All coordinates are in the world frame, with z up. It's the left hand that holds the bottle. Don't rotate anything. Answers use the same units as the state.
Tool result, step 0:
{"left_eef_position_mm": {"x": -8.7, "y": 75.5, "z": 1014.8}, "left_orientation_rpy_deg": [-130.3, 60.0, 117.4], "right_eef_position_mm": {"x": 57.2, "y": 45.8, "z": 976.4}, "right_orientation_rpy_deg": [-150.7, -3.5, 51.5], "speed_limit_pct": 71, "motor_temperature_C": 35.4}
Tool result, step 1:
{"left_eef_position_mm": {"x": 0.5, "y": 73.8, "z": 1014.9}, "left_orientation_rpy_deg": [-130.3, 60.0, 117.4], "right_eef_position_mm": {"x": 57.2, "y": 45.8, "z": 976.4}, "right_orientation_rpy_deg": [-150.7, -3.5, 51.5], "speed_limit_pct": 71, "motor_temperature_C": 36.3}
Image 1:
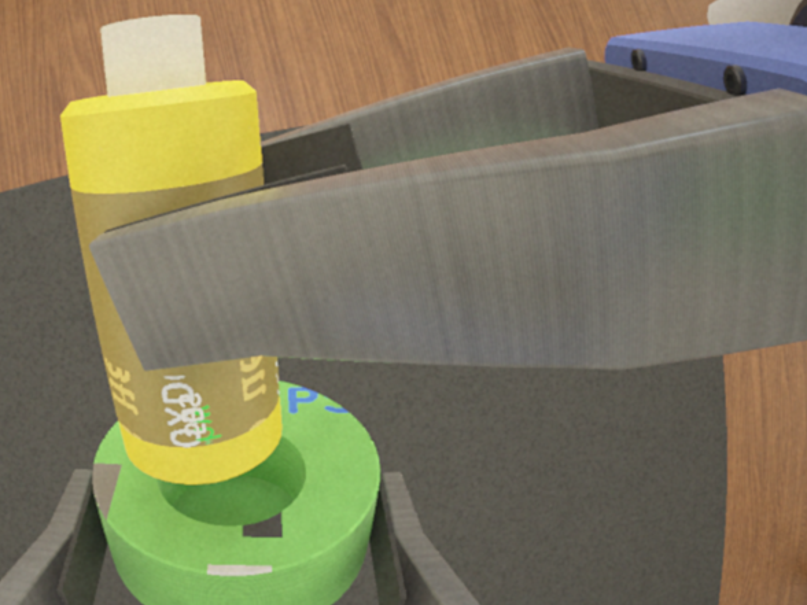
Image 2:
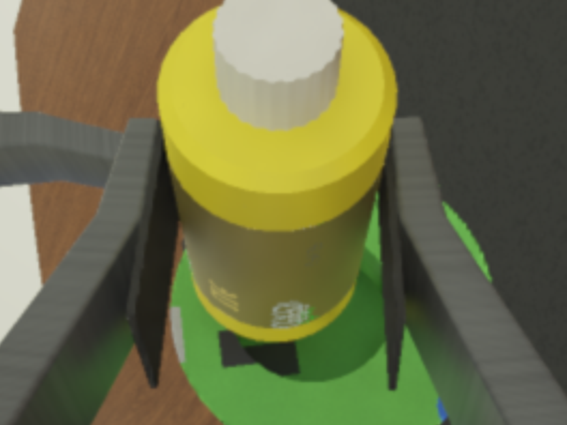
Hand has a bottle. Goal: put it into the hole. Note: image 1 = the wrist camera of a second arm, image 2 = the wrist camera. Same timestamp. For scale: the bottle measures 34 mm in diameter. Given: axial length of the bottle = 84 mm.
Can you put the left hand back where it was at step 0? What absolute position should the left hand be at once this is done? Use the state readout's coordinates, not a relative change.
{"x": -8.7, "y": 75.5, "z": 1014.8}
